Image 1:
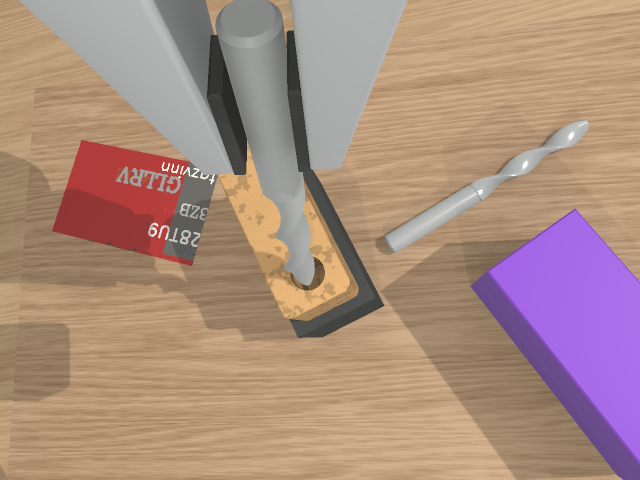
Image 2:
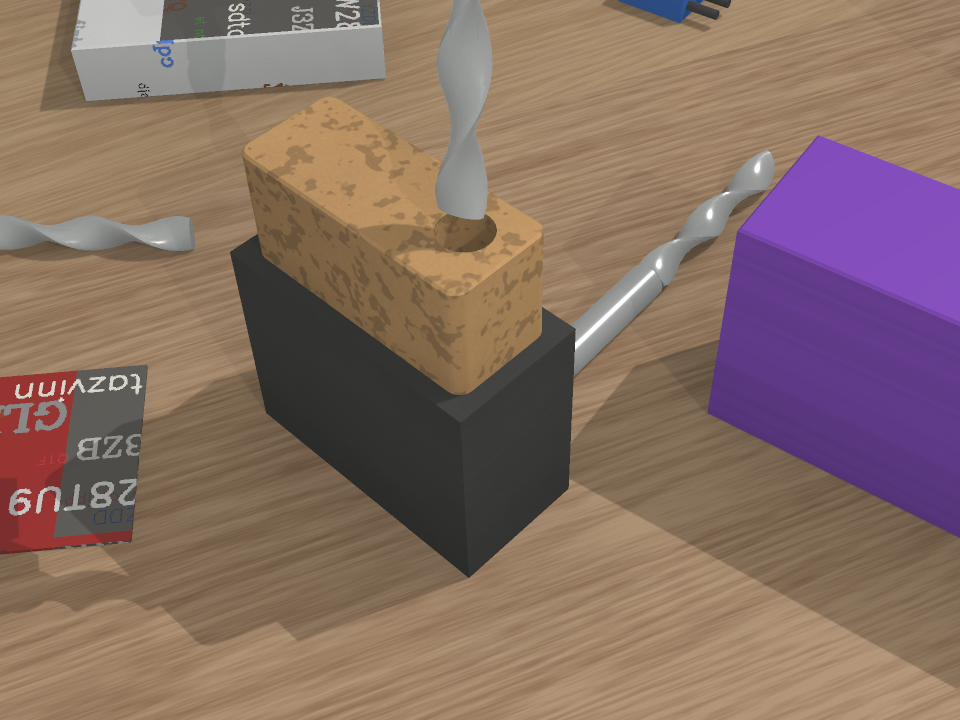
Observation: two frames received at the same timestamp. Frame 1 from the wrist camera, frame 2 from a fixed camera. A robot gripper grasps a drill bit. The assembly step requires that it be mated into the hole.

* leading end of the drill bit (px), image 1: (300, 273)
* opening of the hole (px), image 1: (307, 273)
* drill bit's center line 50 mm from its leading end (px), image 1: (286, 203)
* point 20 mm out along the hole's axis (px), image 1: (294, 265)
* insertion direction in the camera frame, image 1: [0.18, 0.18, 0.97]
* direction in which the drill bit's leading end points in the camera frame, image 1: [0.04, 0.40, 0.92]
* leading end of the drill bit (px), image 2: (460, 211)
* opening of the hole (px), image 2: (465, 230)
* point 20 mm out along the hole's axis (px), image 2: (461, 147)
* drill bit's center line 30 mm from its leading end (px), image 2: (464, 54)
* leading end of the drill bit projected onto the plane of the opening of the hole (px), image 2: (461, 235)
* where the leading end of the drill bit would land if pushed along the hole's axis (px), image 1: (304, 275)
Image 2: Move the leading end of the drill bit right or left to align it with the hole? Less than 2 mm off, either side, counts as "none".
none
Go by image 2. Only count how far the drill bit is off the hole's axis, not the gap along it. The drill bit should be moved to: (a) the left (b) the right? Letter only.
b
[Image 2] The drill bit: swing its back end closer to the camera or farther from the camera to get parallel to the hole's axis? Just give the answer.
closer
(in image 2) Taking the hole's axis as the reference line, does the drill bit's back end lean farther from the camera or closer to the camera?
farther
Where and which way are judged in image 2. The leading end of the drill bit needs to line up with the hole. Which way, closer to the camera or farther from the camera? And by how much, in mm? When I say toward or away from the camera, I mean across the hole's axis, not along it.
farther, 1.2 mm
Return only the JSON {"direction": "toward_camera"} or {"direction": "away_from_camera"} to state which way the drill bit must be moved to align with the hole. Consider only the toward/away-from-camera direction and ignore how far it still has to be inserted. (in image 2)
{"direction": "away_from_camera"}
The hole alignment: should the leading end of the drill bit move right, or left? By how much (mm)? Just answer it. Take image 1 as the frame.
right, 1.0 mm
